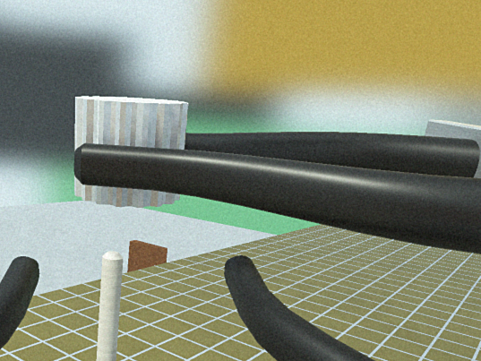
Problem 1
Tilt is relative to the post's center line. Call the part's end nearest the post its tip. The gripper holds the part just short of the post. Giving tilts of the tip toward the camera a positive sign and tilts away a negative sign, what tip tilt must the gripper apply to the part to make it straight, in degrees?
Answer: +6.1°
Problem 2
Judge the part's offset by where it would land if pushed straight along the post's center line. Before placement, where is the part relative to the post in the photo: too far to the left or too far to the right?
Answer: It's too far to the right.
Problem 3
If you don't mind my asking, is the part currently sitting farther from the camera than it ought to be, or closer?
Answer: farther
